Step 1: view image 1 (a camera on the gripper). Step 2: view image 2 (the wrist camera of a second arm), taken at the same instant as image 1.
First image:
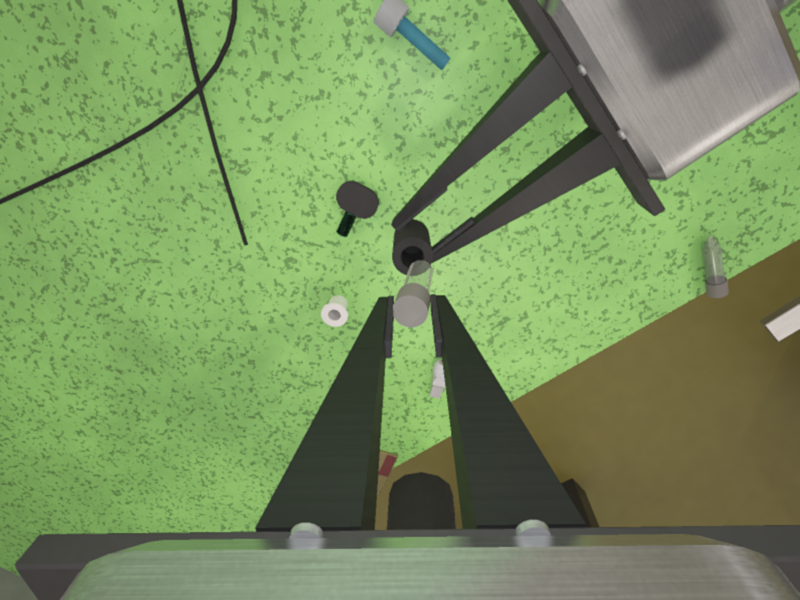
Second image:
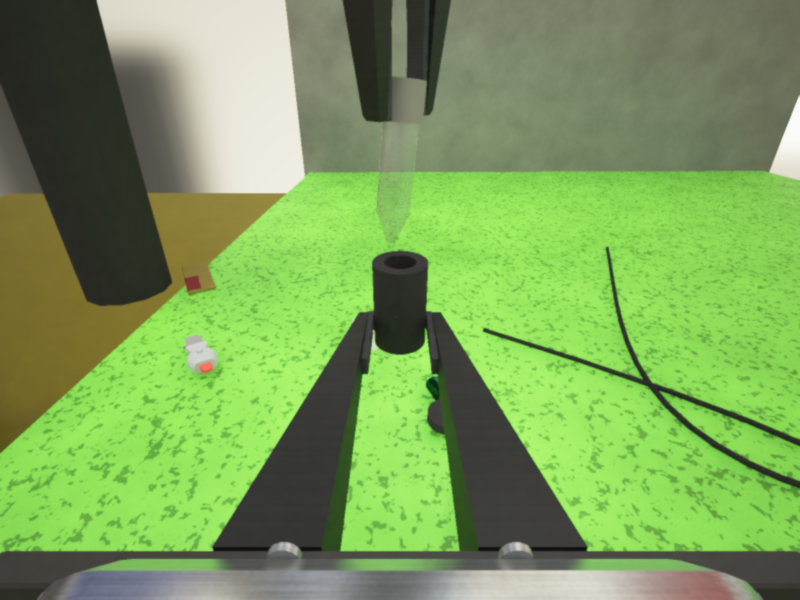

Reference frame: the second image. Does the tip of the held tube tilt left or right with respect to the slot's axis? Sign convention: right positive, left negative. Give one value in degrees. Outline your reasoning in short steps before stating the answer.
Tip at (390, 241)
50 mm back along its center line: (403, 85)
If it were straight, that would be at (389, 84)
The difference has a component of 14.2 px right
At about 3.3 px/mm, that's 14.2 / 3.3 = 4.3 mm
Its tail end leans asin(4.3 / 50) = 5° that way, so its tip points left
Final answer: -5
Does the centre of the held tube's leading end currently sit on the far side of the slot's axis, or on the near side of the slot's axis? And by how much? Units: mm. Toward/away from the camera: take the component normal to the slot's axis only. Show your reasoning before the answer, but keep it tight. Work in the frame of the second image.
The second image: tip at (390, 241), slot at (400, 261)
The first image: tip at (423, 263), slot at (412, 257)
Let g be the gap along the axis, d the offset away from the second image's camera, and s the offset to the right in the second image
s ≈ -3.5 mm
In the second image it looks 7.2 mm out along the axis: 0.91 g + 0.42 d + 0.01 s = 7.2
In the first image it looks 5.3 mm across the axis (right is positive): -0.77 d - 0.63 s = 5.3
Solving: g = 9.8 mm, d = -4.0 mm
Final answer: 4.0 mm to the near side
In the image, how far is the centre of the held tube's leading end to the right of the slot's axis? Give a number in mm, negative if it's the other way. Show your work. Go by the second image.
Tip at (390, 241), slot at (400, 261)
Gap along the axis ≈ 9.7 mm
Pushed straight in, it lands at (390, 266)
Its miss has a component of 9.3 px left
Scale that way ≈ 2.68 px/mm
Offset = 9.3 / 2.68 = 3.5 mm
Final answer: -3.5
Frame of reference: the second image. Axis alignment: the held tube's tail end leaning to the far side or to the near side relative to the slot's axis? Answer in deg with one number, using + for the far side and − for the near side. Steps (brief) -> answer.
If it were straight, the held tube would be seen about 68° from end-on
It's seen about 74° from end-on
Its tail end leans 74 - 68 = 6° to the far side, so its tip points to the near side
Final answer: 6
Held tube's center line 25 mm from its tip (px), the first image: (417, 284)
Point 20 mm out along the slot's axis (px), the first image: (412, 271)
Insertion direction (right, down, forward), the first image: [0.01, -0.44, 0.90]
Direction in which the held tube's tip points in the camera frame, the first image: [0.15, -0.44, 0.89]
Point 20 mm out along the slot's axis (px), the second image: (400, 210)
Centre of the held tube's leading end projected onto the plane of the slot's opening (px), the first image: (422, 257)
